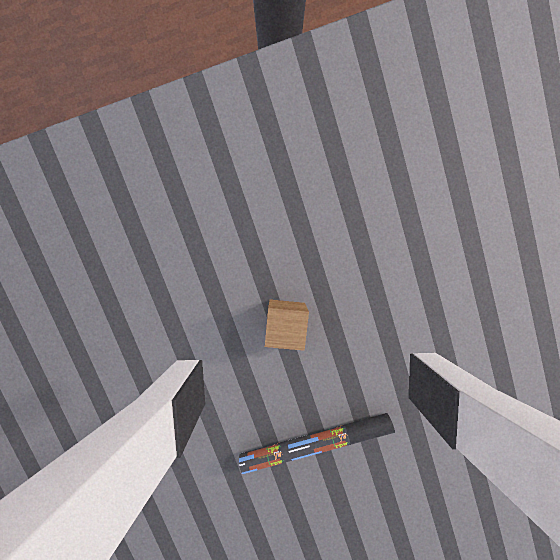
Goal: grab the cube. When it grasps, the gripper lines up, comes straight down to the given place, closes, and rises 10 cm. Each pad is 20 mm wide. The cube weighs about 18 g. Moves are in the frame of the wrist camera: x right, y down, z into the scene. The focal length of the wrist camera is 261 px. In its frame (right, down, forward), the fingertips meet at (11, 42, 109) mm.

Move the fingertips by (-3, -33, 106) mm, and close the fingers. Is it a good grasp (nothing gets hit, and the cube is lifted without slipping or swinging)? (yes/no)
no

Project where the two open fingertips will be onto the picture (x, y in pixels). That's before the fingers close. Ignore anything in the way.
(238, 291) and (342, 288)

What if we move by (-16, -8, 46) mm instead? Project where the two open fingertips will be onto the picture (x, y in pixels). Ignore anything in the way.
(200, 337) and (344, 333)

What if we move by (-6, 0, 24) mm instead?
(205, 363) and (374, 358)

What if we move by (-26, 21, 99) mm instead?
(207, 360) and (315, 357)

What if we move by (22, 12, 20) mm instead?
(259, 391) and (432, 385)

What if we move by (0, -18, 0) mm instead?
(204, 337) and (408, 331)

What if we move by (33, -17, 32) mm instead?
(281, 327) and (440, 322)

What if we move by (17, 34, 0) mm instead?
(245, 462) and (450, 456)

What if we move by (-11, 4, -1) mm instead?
(177, 393) and (384, 387)
